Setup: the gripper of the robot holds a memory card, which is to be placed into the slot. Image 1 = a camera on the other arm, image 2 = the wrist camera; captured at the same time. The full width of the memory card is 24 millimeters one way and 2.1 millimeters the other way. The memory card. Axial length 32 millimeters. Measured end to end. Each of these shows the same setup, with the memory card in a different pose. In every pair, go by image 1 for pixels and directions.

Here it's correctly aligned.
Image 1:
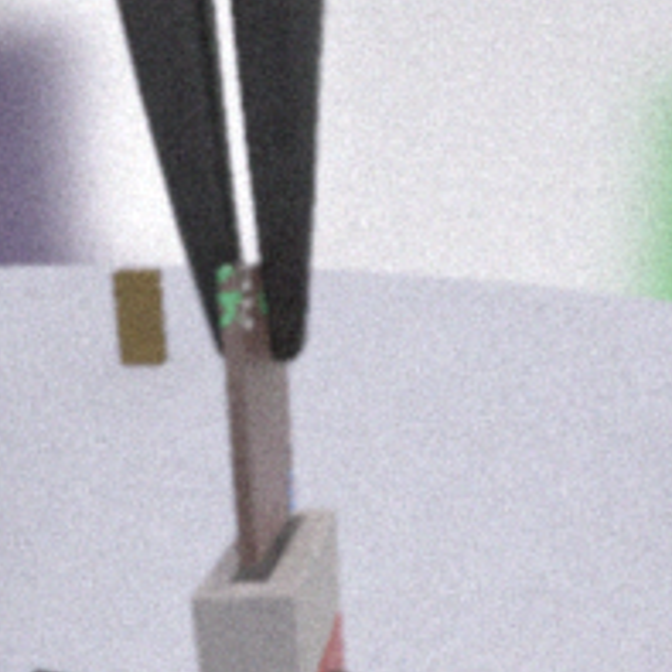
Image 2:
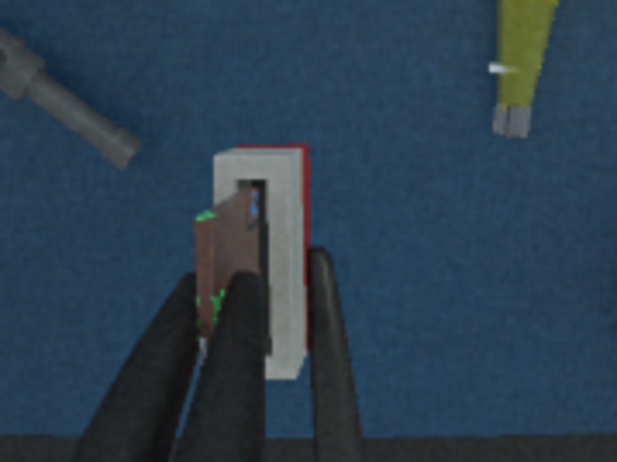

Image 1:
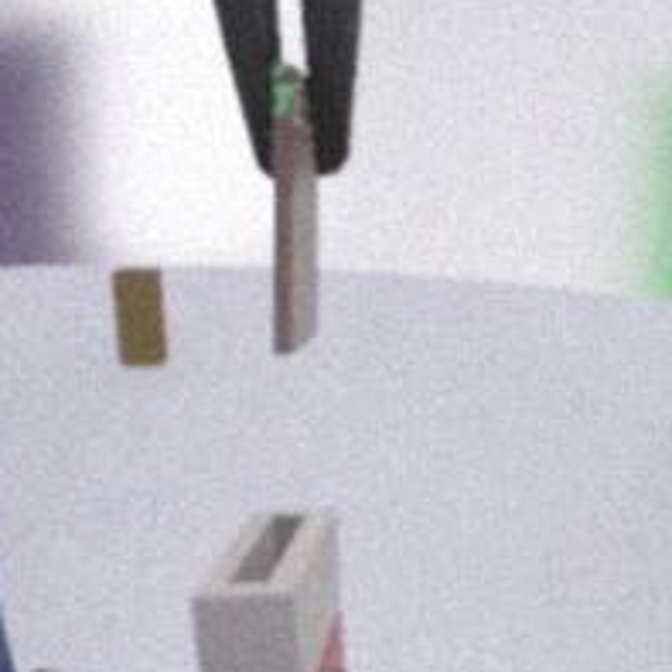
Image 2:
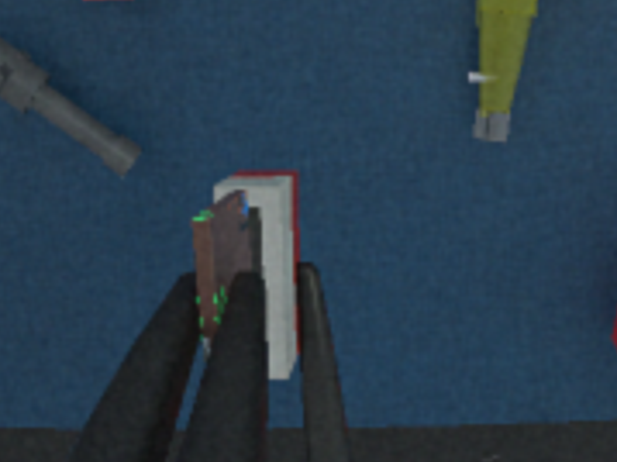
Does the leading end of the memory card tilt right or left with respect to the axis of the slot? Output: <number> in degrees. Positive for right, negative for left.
-2
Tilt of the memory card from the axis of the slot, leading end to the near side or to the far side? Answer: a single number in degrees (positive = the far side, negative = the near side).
-1
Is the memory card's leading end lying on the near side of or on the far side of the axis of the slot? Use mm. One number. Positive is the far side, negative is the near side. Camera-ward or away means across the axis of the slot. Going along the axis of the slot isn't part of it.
5.9
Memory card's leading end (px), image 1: [297, 344]
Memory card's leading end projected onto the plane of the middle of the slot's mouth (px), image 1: [307, 528]

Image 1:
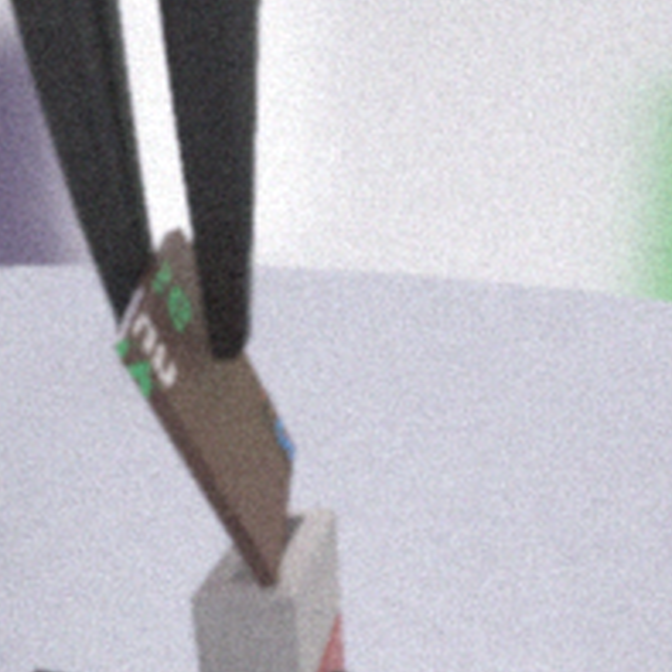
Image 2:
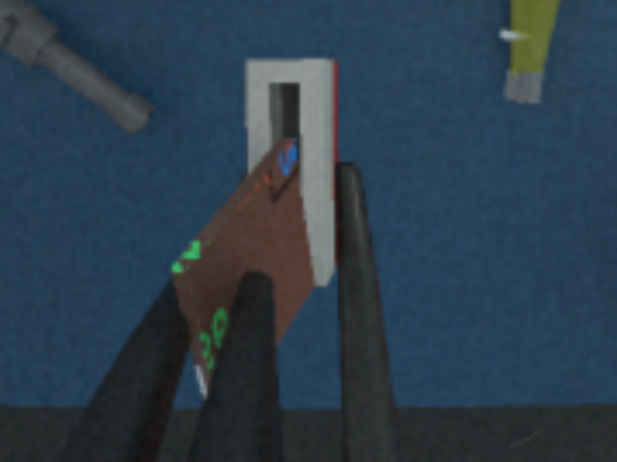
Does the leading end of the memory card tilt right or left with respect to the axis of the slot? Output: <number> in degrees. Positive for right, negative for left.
21
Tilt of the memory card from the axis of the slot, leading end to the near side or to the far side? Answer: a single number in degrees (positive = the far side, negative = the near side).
21
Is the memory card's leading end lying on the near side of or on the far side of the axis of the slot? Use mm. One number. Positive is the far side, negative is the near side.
-5.4
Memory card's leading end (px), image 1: [280, 514]
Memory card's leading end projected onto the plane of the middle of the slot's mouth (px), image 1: [283, 558]

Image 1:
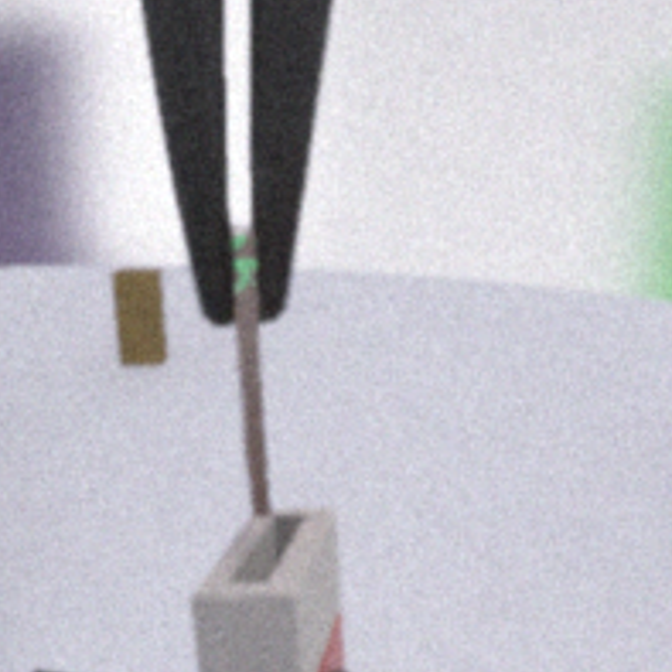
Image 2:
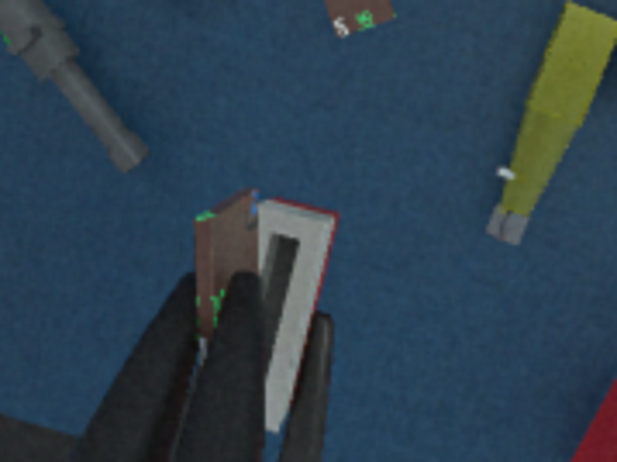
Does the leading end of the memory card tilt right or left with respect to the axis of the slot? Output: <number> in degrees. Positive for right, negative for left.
0
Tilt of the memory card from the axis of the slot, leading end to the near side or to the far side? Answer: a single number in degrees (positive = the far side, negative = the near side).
4
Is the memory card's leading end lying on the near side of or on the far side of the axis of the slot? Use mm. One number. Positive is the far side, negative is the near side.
8.1
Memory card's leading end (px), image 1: [256, 485]
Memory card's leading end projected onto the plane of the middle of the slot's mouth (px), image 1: [259, 527]

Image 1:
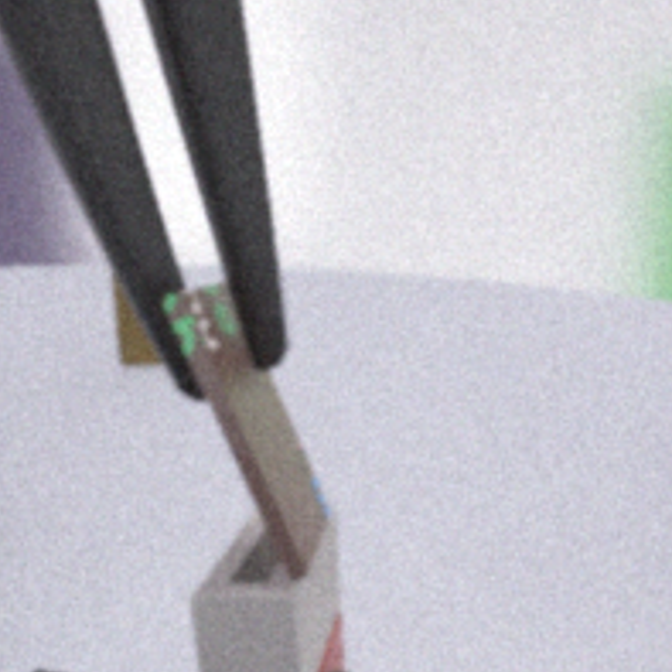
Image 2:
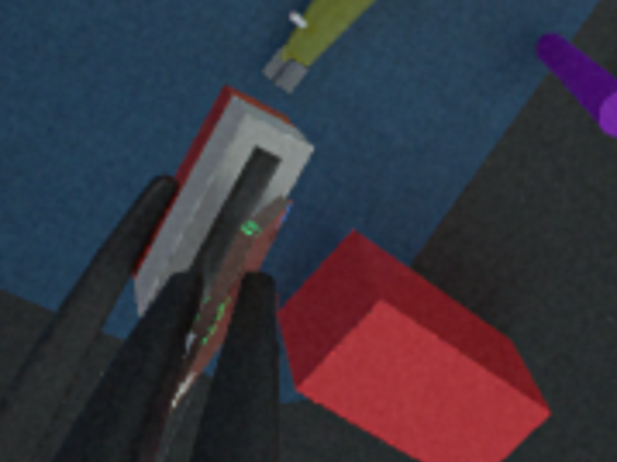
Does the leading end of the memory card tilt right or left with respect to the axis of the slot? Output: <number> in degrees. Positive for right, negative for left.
20
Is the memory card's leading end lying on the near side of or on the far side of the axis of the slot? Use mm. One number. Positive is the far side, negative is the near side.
-4.4
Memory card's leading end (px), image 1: [313, 544]
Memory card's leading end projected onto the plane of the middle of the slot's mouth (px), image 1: [313, 553]
